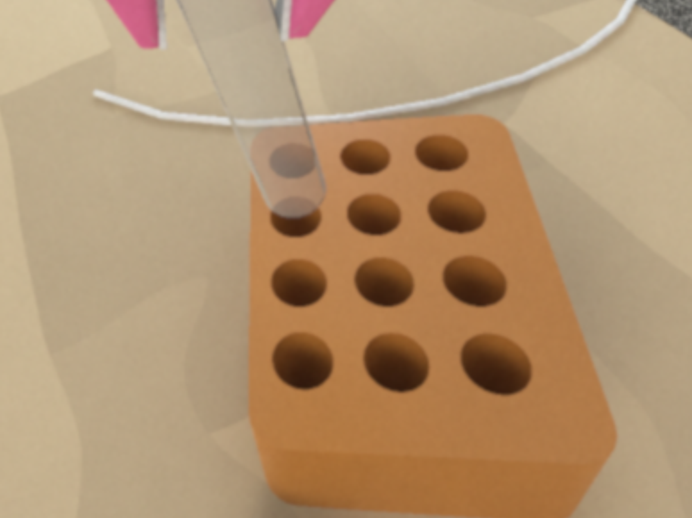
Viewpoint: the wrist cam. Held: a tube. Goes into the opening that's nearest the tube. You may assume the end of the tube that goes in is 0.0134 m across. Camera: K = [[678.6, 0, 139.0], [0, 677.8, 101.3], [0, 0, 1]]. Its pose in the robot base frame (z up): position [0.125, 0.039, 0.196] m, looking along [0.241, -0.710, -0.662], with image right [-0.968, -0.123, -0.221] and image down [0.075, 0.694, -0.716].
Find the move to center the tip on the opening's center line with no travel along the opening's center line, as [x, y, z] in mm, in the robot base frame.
[1.7, -3.0, 0.0]
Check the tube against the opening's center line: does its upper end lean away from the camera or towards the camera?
towards
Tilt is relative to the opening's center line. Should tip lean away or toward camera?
toward
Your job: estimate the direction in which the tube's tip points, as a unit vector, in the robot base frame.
[-0.12, -0.16, -0.98]
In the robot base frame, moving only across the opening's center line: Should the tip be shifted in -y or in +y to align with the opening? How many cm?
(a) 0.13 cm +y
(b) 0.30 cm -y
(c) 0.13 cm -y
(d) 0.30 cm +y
b
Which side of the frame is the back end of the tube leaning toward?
Left
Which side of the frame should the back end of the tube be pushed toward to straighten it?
Right
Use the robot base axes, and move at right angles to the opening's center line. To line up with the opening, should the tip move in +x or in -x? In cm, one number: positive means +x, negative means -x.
+0.17
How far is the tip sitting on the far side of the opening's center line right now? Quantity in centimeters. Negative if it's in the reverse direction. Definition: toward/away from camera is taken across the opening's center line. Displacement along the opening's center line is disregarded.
-0.31
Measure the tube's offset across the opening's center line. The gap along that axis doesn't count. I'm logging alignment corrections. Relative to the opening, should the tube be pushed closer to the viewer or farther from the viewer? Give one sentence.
It should be pushed farther from the viewer.
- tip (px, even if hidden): (295, 191)
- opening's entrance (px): (298, 282)
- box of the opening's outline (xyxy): [270, 258, 327, 307]
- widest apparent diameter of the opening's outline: 57 px
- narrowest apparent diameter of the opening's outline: 48 px
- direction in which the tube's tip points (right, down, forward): [0.35, 0.59, 0.73]
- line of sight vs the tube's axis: 31°
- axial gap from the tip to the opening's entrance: 4.09 cm
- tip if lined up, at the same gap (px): (286, 180)
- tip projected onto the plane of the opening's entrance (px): (306, 292)
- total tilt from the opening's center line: 11°
